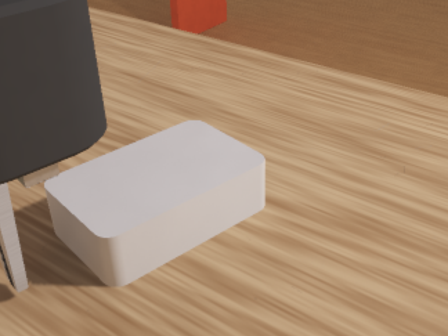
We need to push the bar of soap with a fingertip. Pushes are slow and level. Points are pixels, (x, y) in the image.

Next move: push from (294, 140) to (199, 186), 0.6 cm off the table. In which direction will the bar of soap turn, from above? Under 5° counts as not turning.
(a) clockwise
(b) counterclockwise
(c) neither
c
